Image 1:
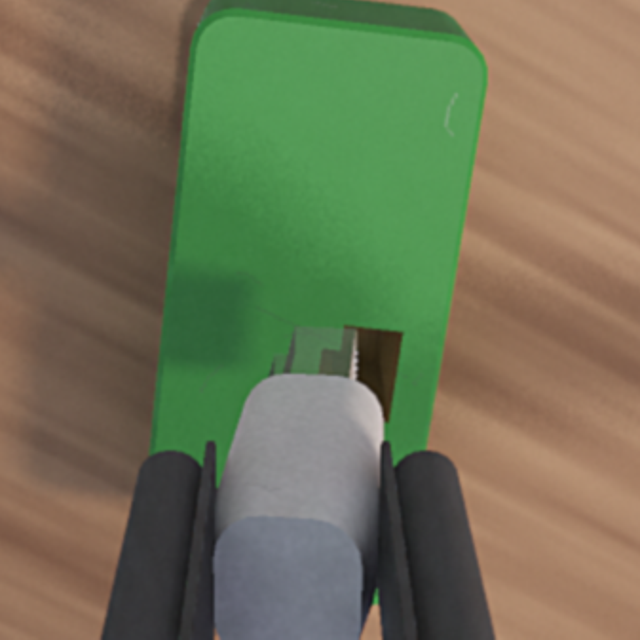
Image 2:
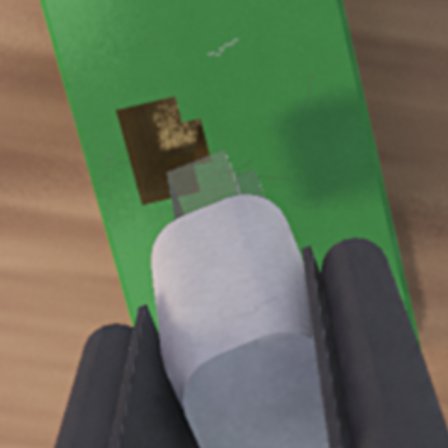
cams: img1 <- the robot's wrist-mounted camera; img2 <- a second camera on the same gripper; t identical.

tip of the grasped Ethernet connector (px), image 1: (325, 377)
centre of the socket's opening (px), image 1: (366, 374)
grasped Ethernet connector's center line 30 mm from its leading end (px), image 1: (297, 536)
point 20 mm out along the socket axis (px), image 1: (379, 474)
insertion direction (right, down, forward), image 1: [0.00, -0.23, 0.97]
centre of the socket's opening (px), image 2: (158, 151)
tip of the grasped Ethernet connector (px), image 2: (214, 206)
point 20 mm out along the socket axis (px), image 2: (144, 220)
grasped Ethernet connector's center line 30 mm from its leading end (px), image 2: (254, 359)
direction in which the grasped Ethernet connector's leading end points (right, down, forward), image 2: [-0.15, -0.23, 0.96]
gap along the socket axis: 9.7 mm
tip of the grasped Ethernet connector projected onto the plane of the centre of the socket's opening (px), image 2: (216, 174)
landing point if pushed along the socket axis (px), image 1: (322, 335)
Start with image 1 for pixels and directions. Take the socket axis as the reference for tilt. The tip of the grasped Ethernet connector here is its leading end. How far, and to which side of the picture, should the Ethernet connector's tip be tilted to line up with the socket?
6° to the left
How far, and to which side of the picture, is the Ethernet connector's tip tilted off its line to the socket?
6° to the right
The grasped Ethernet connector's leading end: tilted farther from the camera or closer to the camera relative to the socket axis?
farther
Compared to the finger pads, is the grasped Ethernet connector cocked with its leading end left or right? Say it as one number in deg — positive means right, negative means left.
6
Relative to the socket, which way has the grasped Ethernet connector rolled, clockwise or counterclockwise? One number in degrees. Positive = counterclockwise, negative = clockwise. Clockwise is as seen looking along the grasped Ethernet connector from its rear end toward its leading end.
7
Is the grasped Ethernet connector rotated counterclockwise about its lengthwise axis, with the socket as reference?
yes
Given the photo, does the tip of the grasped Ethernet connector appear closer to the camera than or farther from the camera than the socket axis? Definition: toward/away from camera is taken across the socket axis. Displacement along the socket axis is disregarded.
closer
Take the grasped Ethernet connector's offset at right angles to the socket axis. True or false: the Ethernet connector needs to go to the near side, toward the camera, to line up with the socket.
False
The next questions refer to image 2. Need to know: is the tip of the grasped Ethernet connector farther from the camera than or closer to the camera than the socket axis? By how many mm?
farther, 2.0 mm
